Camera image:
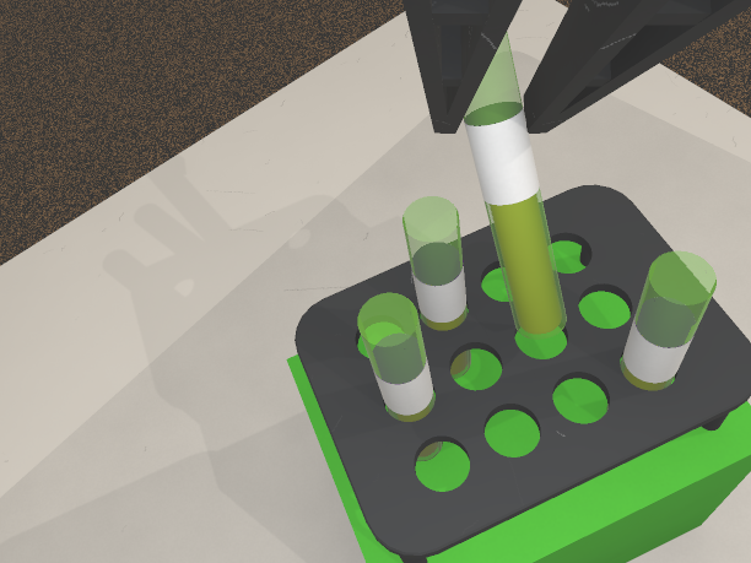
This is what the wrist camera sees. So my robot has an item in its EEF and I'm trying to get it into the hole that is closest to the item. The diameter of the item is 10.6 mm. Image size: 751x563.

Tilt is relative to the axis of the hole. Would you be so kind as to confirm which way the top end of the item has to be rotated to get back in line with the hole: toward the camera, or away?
Toward

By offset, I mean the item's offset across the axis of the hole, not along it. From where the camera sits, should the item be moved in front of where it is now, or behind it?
behind

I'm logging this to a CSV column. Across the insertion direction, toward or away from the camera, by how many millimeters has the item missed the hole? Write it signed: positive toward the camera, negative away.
0.9

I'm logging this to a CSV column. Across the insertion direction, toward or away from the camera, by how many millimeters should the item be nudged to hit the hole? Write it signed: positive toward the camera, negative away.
-0.9

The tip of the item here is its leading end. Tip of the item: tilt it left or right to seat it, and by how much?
Left by 14°

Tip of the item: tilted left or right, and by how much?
Right by 14°

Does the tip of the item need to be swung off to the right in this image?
No.
